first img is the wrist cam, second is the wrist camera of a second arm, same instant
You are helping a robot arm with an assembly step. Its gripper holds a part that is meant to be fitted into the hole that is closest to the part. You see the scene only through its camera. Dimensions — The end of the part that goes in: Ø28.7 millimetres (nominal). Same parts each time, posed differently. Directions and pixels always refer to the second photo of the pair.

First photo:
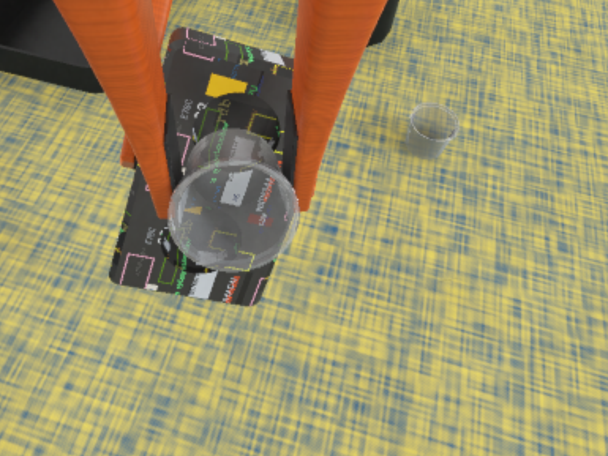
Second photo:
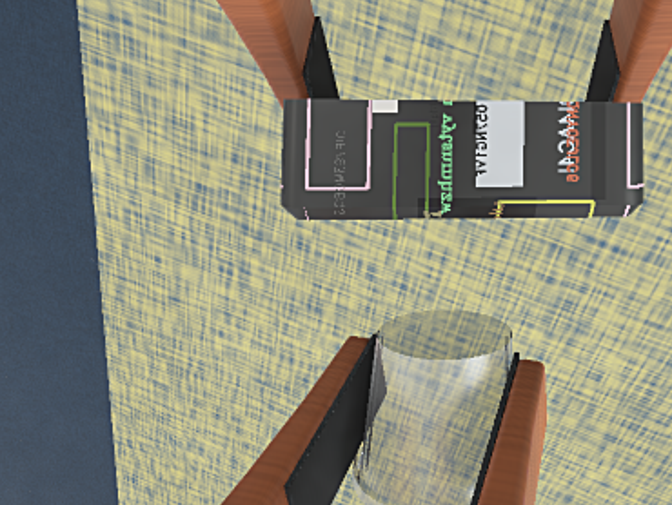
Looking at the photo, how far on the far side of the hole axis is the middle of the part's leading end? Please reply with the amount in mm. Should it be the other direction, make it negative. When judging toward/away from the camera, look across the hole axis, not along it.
+0.5
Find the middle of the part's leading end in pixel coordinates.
[445, 332]

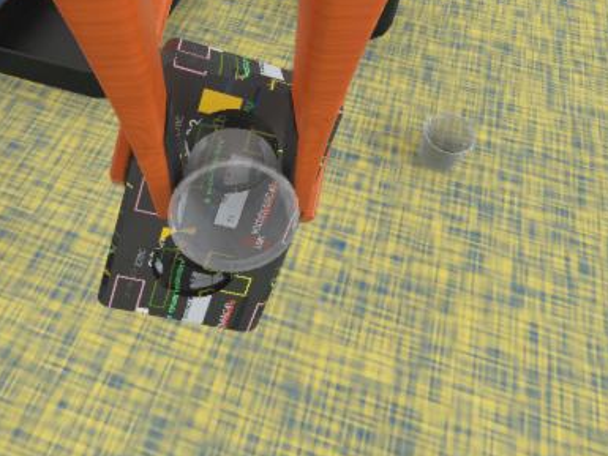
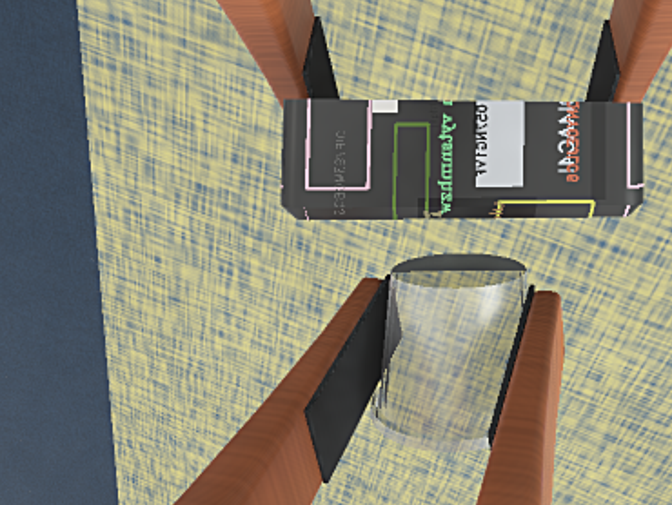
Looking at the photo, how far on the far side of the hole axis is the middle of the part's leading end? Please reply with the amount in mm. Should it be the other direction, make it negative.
-1.2
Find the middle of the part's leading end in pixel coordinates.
[459, 268]
